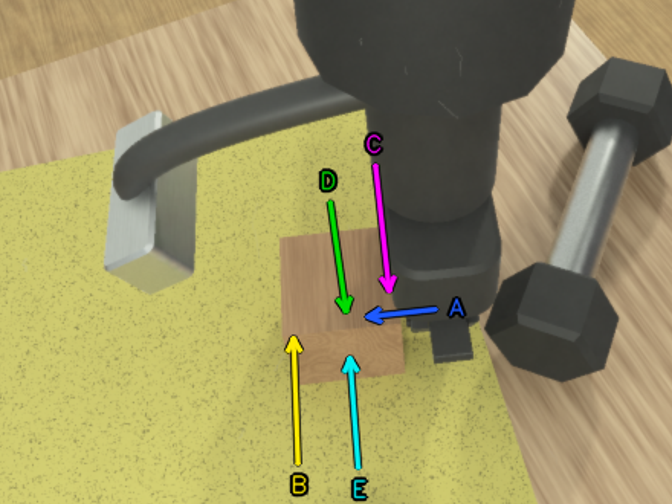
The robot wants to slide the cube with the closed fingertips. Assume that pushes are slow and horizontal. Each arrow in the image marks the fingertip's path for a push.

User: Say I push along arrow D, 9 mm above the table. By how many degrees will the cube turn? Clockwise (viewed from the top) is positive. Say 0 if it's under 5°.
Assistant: 0
